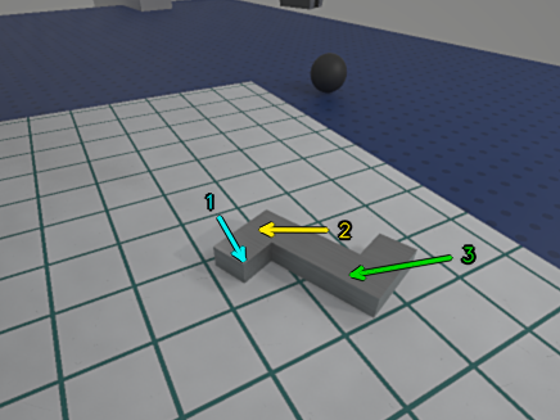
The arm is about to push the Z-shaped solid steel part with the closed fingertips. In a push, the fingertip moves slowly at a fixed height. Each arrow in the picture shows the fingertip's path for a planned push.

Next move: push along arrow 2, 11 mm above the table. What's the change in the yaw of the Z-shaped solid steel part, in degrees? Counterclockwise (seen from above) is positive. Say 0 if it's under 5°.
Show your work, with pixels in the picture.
The push goes from (326, 230) to (261, 229).
In the picture, it goes mostly left.
The center of mass is at (314, 257).
The push's line passes above the center of mass.
Pushing left, above the center of mass, turns it counterclockwise.
Answer: 15
